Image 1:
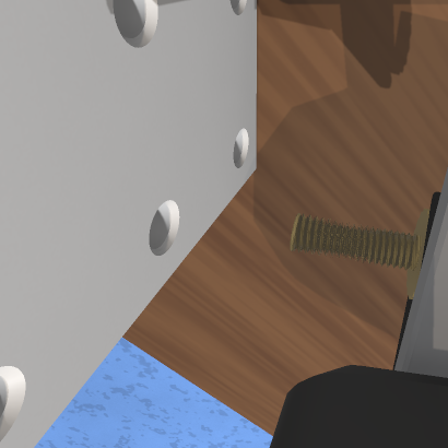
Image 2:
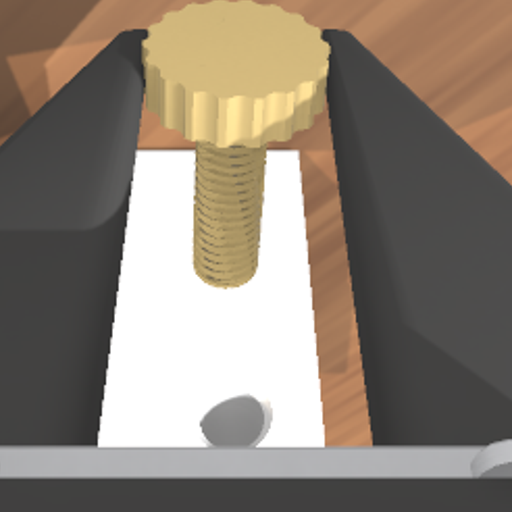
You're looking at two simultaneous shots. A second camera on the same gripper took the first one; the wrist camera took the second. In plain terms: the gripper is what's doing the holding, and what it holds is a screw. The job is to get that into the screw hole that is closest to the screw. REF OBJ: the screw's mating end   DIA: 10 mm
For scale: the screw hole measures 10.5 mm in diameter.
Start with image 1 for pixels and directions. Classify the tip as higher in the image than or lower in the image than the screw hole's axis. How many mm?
higher, 4.3 mm

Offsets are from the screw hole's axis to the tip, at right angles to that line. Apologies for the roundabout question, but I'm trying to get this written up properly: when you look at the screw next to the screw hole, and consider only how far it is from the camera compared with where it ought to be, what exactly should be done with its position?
Move it closer to the camera
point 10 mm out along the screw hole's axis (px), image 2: (231, 374)
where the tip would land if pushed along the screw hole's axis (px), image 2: (226, 380)

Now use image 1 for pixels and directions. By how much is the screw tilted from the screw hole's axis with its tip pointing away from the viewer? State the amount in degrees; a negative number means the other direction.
-4

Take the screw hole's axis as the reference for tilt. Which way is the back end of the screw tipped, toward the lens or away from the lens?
Away from the lens
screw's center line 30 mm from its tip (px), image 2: (233, 99)
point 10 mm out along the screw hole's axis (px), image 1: (209, 235)
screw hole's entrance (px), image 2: (231, 413)
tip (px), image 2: (225, 265)
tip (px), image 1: (294, 231)
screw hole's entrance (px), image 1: (165, 227)
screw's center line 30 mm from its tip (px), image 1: (411, 252)
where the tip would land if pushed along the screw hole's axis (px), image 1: (177, 211)

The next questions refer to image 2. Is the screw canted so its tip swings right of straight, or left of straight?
Left

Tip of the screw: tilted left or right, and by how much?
Left by 3°

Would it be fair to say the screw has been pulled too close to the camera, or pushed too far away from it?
pushed
